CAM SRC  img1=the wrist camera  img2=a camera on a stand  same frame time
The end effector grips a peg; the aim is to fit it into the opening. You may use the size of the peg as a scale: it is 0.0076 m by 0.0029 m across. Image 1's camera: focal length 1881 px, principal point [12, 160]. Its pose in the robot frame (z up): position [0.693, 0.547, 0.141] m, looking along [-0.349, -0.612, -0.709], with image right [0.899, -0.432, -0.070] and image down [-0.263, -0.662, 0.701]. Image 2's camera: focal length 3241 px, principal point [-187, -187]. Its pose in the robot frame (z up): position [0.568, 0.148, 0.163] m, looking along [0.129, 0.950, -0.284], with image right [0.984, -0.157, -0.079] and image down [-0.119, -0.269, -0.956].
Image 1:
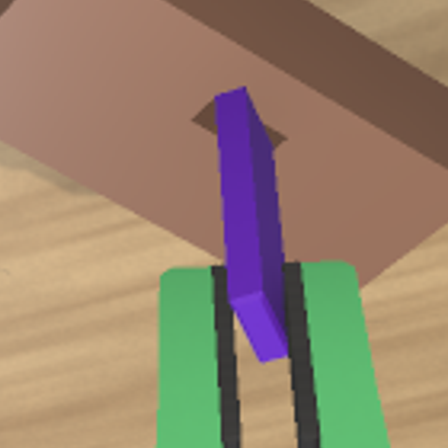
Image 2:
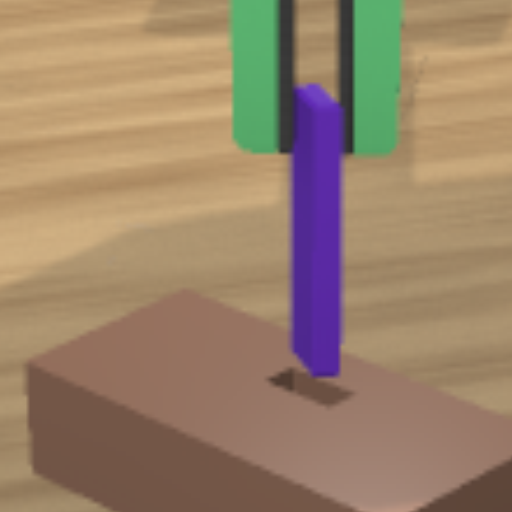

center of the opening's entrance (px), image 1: [239, 129]
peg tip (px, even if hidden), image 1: [243, 118]
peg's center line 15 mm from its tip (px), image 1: [253, 224]
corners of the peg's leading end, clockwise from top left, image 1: [220, 95], [242, 88], [266, 141], [245, 148]
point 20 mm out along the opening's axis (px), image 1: [242, 289]
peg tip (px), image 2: [315, 365]
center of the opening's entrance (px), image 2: [310, 387]
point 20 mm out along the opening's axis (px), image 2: [302, 202]
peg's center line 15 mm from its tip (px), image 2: [316, 222]
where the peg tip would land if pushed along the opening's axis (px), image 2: [315, 376]
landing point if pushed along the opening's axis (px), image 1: [243, 109]
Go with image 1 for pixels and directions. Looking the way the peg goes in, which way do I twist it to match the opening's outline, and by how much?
Counterclockwise, 31°
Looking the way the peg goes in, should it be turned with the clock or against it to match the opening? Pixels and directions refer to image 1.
Against it
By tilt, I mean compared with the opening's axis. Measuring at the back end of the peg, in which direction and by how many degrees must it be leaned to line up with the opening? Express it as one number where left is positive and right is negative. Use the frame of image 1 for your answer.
+2°
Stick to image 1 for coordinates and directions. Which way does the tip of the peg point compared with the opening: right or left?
Left
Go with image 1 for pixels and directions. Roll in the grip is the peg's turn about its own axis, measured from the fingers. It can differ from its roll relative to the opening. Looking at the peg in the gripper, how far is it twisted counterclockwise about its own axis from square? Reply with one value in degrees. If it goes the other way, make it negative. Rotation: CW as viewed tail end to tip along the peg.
19
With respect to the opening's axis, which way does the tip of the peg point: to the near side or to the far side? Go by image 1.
far side
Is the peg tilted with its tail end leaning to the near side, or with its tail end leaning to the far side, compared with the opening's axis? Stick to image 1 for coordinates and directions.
near side
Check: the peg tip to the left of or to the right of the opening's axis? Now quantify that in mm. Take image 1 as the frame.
0.5 mm right
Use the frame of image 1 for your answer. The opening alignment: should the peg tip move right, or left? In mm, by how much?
0.5 mm left
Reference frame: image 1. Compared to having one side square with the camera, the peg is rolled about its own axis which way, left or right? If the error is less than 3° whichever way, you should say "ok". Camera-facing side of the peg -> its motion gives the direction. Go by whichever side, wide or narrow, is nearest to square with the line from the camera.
left
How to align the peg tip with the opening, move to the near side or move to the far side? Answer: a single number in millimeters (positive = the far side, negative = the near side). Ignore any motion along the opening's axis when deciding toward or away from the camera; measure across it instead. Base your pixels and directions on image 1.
2.5
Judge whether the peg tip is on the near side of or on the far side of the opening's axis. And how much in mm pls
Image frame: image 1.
2.5 mm to the near side
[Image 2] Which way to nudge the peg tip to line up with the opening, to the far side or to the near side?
near side
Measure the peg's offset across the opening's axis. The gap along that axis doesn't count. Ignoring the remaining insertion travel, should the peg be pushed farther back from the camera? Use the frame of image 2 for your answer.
No.
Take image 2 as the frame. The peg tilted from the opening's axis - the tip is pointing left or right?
left
